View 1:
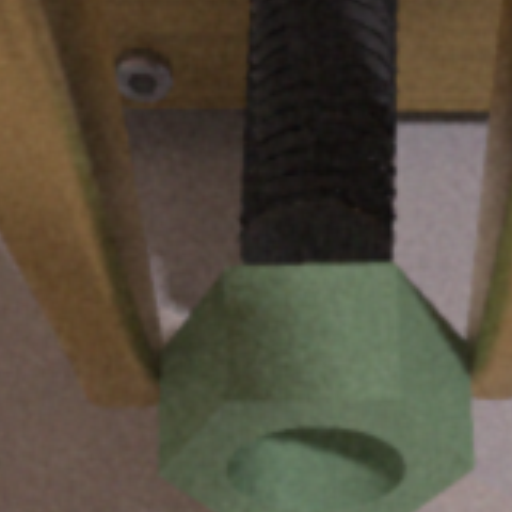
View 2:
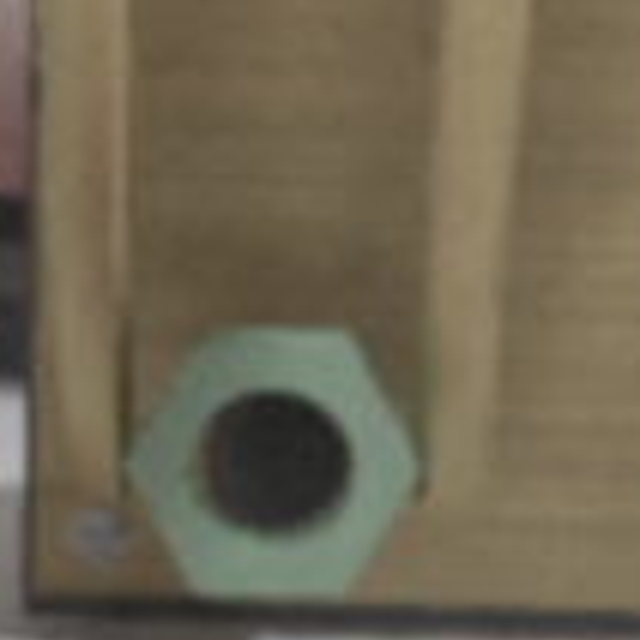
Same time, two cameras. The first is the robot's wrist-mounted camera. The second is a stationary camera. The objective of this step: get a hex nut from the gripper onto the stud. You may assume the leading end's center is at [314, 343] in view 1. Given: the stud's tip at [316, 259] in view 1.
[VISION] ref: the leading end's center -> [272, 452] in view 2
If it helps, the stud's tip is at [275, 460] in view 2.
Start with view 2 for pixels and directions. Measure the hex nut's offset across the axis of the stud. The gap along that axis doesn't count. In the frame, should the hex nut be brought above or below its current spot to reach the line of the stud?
Below
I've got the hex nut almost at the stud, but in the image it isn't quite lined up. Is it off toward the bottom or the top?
top
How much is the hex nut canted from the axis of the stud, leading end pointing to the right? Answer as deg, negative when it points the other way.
-2
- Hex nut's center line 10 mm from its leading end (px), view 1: [316, 469]
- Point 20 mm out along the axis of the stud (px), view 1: [310, 501]
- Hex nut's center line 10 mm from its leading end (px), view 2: [271, 469]
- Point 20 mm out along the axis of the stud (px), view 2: [264, 495]
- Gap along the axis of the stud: 8.4 mm
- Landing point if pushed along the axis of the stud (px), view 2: [276, 438]
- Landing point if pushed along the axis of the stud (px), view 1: [317, 244]
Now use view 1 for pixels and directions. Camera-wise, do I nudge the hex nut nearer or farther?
farther
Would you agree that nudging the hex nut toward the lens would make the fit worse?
Yes
